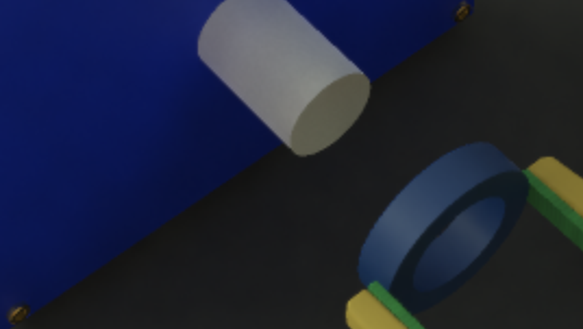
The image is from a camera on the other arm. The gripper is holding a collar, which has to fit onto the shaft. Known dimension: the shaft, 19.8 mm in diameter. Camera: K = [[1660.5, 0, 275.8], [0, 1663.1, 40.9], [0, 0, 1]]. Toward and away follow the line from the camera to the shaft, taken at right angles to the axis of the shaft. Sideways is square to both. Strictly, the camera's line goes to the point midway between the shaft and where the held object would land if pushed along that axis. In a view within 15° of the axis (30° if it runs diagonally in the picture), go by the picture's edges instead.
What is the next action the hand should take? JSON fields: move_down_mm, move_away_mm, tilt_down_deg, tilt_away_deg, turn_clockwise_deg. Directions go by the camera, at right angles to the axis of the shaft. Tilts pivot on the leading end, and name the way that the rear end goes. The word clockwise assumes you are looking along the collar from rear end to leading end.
{"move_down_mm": -0.6, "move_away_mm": 0.2, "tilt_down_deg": 0, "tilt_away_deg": 0, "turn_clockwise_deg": 0}
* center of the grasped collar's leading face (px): (428, 214)
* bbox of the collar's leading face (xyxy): [357, 141, 498, 285]
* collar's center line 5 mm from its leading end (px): (447, 233)
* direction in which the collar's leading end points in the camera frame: [-0.63, -0.60, 0.49]
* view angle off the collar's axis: 68.4°
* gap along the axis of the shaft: 28.0 mm
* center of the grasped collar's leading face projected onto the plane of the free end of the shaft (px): (327, 116)
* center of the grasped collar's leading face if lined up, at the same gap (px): (431, 212)
